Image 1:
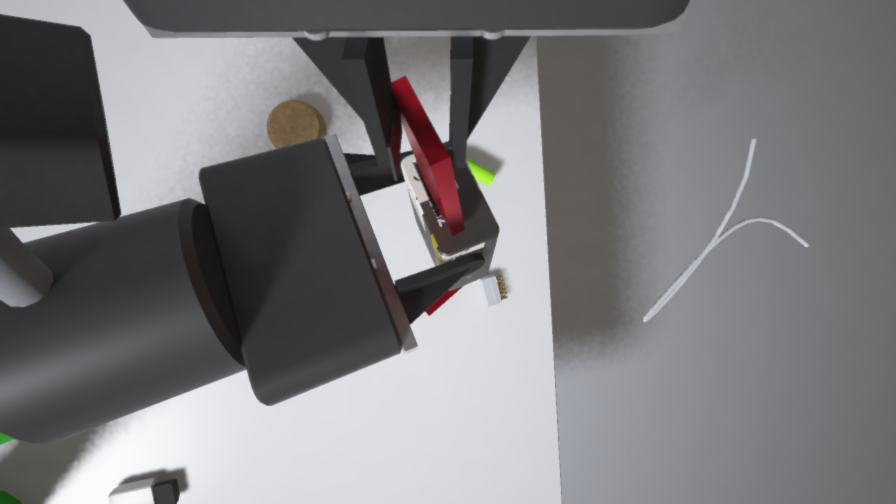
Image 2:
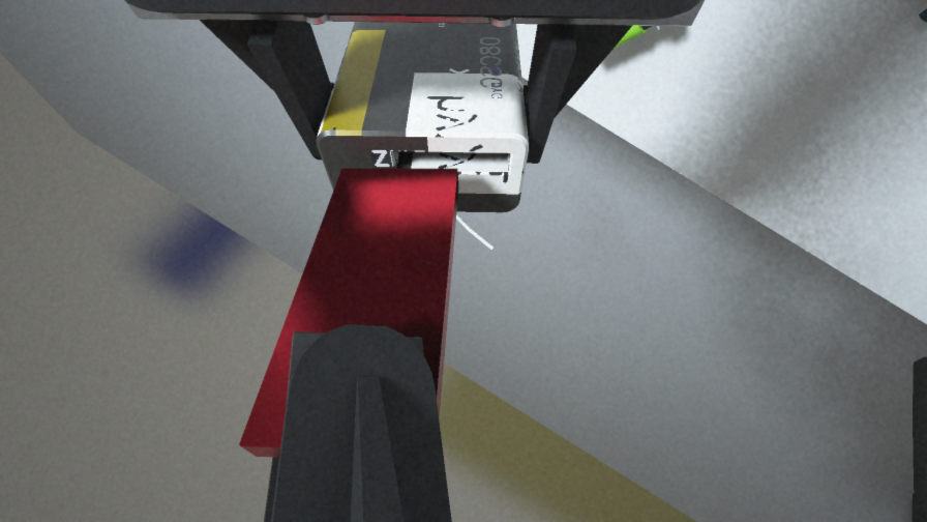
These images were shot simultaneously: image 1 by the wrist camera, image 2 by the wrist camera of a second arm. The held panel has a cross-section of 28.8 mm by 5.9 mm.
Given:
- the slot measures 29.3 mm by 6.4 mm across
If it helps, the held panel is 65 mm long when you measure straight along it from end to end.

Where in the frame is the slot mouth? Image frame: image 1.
x=431, y=185
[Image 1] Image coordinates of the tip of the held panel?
x=444, y=204
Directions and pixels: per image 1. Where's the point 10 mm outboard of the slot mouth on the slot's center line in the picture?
x=430, y=174
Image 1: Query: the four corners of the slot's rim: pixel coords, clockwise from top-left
x=413, y=161, x=426, y=156, x=450, y=210, x=437, y=216
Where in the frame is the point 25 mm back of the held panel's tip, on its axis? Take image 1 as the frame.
x=436, y=180
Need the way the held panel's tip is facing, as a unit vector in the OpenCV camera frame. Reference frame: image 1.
[0.10, 0.24, 0.96]
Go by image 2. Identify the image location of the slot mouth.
x=452, y=163
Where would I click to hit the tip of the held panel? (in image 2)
x=401, y=177
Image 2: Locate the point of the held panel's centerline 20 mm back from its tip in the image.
x=388, y=235
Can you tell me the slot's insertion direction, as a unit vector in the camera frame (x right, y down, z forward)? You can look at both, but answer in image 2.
[0.02, -0.83, 0.56]
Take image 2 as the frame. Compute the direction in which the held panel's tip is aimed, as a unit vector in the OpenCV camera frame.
[0.05, -0.77, 0.63]
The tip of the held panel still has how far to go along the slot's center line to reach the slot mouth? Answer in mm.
4.3 mm
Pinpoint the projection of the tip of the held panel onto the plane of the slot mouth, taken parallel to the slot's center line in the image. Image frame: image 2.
x=402, y=165
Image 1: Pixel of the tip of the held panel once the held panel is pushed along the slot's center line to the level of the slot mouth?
x=444, y=208
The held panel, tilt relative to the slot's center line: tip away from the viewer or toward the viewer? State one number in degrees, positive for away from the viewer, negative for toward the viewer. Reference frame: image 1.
+3
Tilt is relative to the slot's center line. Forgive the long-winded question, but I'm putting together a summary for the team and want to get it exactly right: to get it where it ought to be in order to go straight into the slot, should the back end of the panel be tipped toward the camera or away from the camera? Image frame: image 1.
Away
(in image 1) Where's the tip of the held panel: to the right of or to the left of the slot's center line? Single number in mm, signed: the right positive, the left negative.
+4.4
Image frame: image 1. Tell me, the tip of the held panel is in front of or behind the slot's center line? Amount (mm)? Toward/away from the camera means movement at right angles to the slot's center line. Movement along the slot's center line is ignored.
In front, 11.9 mm
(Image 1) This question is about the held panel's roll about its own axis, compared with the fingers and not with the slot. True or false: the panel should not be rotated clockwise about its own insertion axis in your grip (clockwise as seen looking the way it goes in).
False
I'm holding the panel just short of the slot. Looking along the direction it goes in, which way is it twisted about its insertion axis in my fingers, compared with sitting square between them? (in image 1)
Counterclockwise
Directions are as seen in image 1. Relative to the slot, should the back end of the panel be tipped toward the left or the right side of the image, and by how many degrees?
Toward the right side, 5 degrees
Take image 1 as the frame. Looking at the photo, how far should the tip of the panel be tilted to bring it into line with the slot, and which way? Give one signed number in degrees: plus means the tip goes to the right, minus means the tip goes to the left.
-5°
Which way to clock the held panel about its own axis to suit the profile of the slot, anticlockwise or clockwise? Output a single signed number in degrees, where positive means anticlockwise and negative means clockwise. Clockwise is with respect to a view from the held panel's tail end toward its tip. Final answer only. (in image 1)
-3
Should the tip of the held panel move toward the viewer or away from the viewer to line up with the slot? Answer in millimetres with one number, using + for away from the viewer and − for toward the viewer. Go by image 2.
-2.7
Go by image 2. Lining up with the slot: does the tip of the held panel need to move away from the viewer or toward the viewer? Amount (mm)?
Toward, 2.7 mm
